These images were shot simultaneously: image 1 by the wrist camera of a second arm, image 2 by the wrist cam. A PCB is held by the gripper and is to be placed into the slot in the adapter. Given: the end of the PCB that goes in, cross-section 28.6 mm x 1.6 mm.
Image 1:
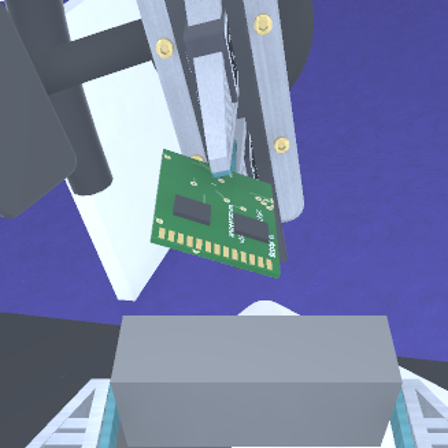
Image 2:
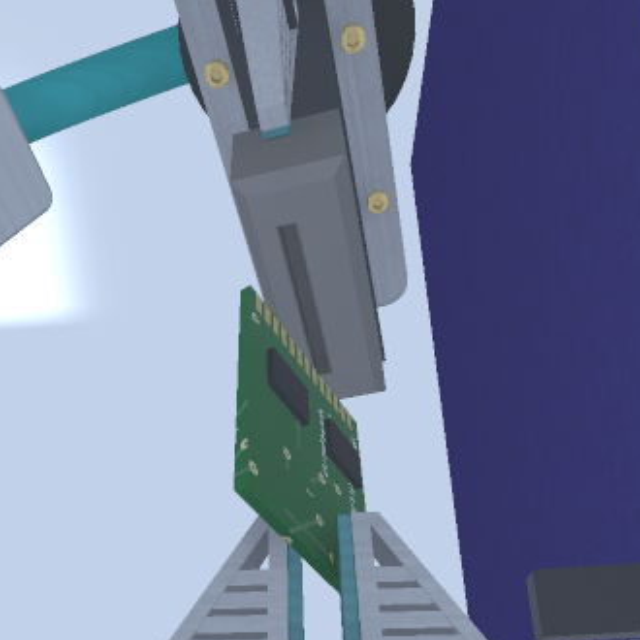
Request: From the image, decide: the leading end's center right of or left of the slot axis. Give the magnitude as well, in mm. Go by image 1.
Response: 7 mm left

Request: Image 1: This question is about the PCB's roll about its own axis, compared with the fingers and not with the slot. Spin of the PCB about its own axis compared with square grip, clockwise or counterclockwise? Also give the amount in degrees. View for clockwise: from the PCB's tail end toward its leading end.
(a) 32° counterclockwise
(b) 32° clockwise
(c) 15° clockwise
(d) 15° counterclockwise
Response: a

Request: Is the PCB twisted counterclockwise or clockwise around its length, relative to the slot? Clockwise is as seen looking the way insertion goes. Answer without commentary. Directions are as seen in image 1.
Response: counterclockwise

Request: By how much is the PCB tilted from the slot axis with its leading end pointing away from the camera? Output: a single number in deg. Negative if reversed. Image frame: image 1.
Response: -1

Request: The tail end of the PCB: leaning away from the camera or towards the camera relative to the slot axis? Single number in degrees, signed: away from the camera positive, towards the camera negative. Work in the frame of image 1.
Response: 1

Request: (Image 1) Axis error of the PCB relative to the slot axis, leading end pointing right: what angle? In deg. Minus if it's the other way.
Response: 1
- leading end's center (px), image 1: [217, 258]
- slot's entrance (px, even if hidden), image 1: [253, 336]
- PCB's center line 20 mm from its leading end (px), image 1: [217, 207]
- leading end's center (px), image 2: [303, 361]
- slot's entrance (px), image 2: [307, 307]
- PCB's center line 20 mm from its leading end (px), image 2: [307, 456]
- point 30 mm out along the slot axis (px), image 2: [312, 427]
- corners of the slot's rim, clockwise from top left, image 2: [277, 228], [295, 224], [331, 374], [316, 377]
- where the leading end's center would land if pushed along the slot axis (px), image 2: [299, 269]
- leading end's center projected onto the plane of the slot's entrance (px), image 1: [214, 337]
